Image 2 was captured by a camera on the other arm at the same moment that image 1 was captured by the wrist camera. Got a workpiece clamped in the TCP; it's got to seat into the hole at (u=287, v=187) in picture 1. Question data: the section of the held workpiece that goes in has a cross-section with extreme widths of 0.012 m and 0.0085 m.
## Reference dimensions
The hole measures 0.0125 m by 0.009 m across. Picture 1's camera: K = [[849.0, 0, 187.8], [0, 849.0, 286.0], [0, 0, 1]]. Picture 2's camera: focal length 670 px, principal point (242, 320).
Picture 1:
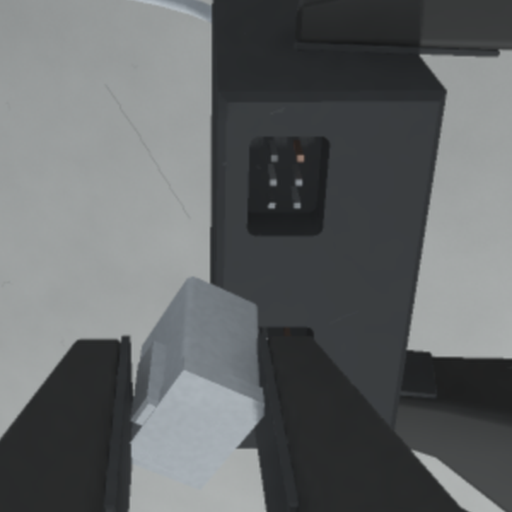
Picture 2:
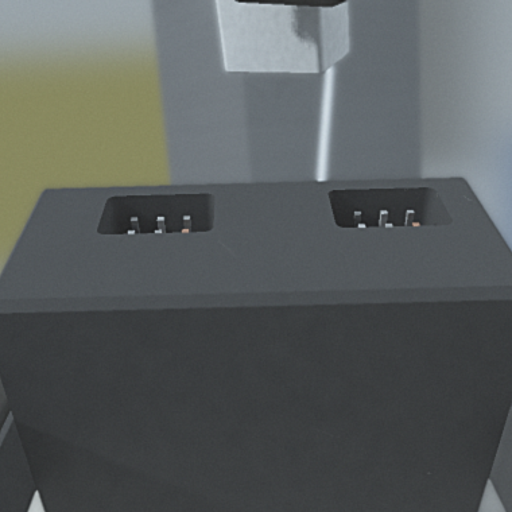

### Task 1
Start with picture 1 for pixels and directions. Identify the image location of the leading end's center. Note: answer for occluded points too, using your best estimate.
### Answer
(198, 327)

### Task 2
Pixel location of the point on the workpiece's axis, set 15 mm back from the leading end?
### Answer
(192, 428)

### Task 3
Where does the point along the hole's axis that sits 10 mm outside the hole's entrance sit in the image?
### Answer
(295, 227)

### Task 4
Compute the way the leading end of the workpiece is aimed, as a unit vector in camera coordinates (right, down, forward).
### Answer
[0.04, -0.60, 0.80]

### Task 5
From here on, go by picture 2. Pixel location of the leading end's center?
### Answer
(287, 63)

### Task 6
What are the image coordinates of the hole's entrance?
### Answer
(388, 206)

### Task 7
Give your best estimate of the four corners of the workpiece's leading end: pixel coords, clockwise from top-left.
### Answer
(222, 74), (257, 52), (352, 52), (323, 75)

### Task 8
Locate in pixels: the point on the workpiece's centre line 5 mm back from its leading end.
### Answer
(283, 15)

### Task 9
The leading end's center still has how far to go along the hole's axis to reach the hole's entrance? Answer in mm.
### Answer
12.8 mm

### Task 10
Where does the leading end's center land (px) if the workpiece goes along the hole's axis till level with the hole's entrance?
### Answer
(285, 170)

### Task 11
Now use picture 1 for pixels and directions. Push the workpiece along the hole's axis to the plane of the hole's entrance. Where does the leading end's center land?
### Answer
(198, 268)

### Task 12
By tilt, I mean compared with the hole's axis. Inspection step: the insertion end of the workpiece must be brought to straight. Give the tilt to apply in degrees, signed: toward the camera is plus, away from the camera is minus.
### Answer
-5.5°

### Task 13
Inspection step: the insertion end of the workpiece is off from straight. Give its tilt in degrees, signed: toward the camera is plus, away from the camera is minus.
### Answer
5.5°

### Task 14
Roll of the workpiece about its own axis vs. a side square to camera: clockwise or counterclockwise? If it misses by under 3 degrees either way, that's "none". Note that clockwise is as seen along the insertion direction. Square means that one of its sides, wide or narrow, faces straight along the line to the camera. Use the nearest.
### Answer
clockwise

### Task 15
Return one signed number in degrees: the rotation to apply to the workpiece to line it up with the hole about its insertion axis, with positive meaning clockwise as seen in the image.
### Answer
-28.5

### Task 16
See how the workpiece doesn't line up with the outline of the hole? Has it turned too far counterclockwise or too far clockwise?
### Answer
clockwise

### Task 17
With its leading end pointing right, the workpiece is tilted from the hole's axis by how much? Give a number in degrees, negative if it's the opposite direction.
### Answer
2.6

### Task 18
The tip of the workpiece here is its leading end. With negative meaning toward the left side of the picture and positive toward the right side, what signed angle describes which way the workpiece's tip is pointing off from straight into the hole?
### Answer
+2.6°

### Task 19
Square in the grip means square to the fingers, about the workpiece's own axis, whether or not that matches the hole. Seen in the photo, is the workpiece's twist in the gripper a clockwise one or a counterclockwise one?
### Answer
It's a clockwise twist.

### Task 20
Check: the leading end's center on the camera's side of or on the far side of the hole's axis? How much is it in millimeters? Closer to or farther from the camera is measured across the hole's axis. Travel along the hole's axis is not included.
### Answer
far side, 9.5 mm

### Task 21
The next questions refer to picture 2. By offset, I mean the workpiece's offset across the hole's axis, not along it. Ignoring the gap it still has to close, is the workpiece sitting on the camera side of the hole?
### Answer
No

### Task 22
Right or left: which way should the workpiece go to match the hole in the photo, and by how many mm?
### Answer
Right, 12.1 mm

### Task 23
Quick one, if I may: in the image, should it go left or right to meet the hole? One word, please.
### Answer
right
